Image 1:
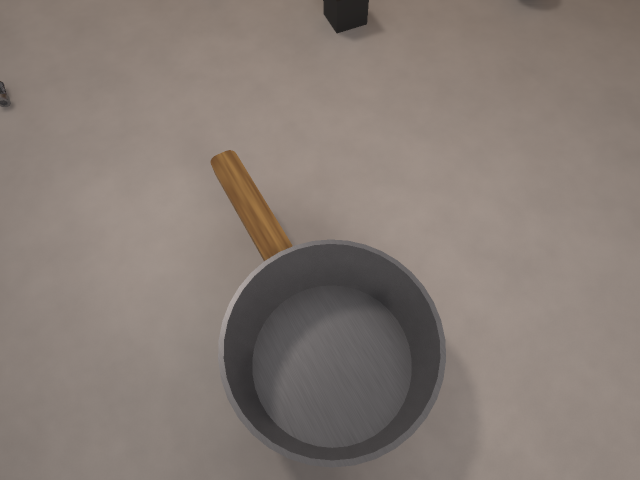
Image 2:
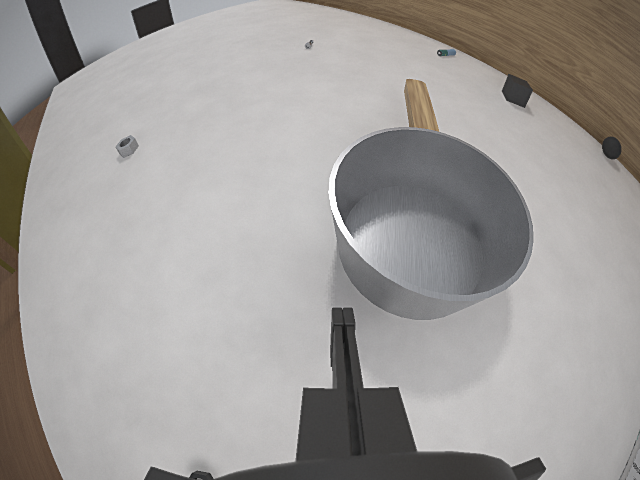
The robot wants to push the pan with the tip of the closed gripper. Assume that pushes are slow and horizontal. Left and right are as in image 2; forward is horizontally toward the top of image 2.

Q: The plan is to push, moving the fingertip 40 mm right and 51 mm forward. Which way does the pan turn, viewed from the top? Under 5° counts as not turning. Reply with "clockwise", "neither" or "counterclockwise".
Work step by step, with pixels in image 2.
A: The push goes from (341, 329) to (401, 246).
In image 2, it goes mostly up.
The center of mass is at (423, 220). Projected to the push's height, it's at (430, 207).
The push's line passes through the center of mass.
Pushing up, through the center of mass, slides it with almost no turn.
Answer: neither
